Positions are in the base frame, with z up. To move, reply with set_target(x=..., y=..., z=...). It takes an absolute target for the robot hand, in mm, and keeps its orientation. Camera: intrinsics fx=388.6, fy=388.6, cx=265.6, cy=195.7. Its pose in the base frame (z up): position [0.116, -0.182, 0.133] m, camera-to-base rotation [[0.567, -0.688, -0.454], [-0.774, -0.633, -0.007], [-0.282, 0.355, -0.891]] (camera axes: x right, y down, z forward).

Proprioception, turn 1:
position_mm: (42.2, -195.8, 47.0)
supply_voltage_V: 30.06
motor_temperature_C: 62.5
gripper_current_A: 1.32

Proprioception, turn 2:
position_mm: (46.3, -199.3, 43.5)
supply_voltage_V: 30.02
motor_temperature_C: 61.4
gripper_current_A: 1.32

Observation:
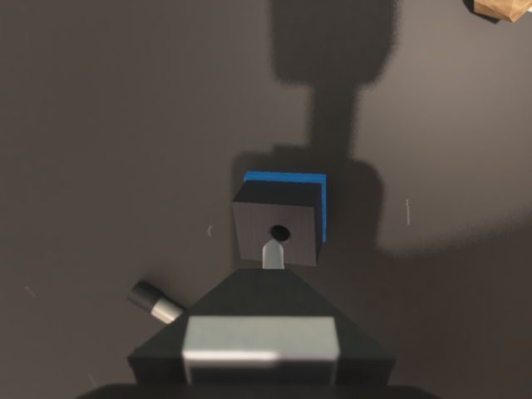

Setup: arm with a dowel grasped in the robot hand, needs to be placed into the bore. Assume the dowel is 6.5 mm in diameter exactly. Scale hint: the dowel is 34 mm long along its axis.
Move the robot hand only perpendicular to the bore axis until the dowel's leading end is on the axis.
set_target(x=46.9, y=-200.3, z=43.5)
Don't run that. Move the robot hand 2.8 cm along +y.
set_target(x=46.3, y=-171.3, z=43.5)
